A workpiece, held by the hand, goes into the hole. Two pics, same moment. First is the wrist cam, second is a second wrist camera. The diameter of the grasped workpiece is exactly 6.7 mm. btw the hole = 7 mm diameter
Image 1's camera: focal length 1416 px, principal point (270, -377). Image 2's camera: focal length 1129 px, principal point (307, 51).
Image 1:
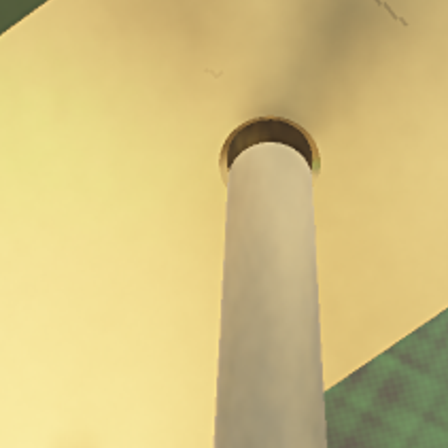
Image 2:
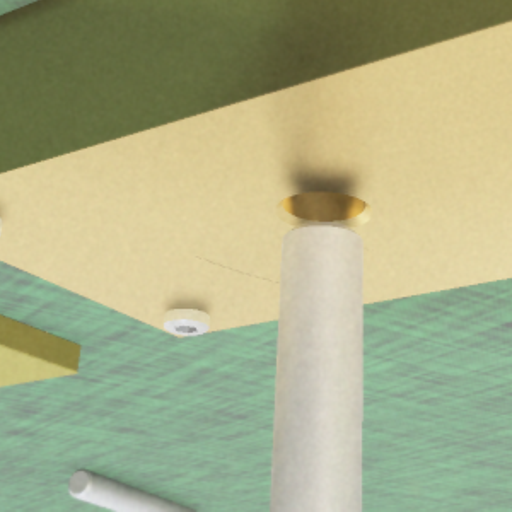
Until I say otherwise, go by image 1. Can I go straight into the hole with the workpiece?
Yes. It's lined up and straight, so slide it straight in.
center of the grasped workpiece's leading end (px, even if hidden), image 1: (270, 177)
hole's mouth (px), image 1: (269, 163)
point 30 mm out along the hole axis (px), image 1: (269, 428)
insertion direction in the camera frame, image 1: [0.00, -0.15, 0.99]
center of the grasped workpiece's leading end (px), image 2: (322, 234)
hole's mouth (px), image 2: (323, 212)
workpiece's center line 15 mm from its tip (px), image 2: (318, 420)
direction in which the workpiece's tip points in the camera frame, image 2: [0.03, -0.85, 0.52]
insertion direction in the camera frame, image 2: [0.03, -0.85, 0.52]
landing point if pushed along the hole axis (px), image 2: (323, 211)
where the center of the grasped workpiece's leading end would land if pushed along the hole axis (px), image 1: (270, 164)
